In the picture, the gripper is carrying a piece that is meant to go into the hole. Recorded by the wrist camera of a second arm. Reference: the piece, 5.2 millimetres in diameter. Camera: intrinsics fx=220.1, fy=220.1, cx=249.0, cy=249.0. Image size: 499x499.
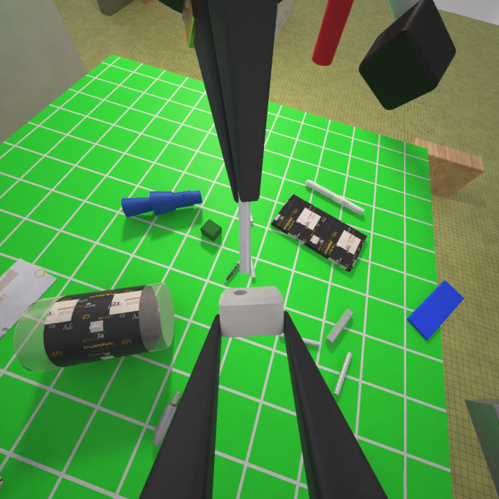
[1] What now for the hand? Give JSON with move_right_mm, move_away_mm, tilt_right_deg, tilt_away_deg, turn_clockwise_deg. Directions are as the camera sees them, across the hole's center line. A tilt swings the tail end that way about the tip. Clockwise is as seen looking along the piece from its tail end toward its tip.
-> {"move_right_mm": -2.6, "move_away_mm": -6.0, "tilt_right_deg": -2, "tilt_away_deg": -1, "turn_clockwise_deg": 0}

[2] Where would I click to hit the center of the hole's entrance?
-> (240, 292)

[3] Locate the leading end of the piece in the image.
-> (245, 272)

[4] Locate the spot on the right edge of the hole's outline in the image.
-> (247, 292)

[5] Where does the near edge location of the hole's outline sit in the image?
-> (240, 295)

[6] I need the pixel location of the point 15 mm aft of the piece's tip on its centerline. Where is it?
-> (244, 239)

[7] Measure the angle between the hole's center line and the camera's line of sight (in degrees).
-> 68.3

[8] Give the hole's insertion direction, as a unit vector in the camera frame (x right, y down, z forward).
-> [0.05, 0.98, 0.19]

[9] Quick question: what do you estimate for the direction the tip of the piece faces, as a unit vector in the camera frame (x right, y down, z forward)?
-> [0.01, 0.99, 0.16]

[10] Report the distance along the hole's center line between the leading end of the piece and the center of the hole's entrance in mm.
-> 6.9 mm

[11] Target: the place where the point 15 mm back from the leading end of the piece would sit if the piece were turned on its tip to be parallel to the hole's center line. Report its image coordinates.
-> (243, 239)
